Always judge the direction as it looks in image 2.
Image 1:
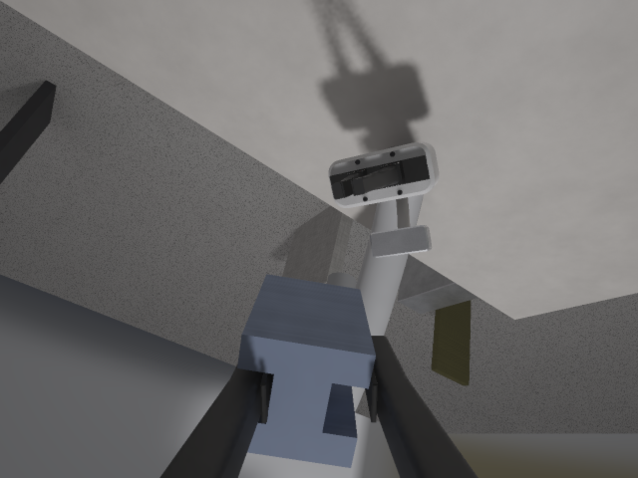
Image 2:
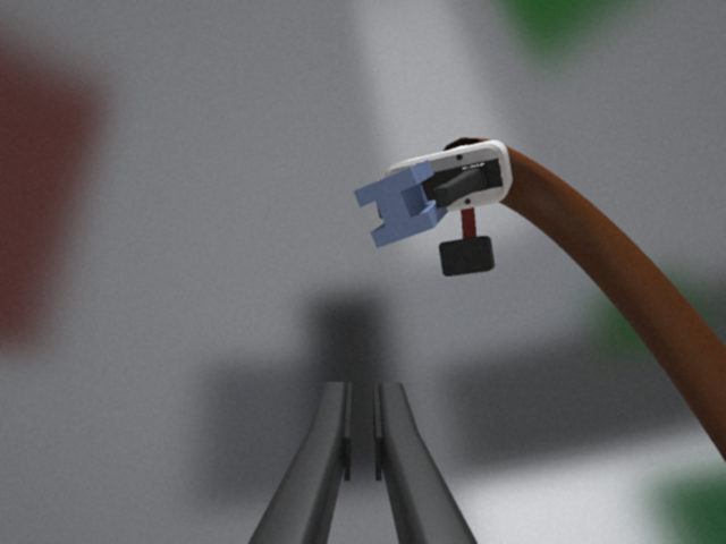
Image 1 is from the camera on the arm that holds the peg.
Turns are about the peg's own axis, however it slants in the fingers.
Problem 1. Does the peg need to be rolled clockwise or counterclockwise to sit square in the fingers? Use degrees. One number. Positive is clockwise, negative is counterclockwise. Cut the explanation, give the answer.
10
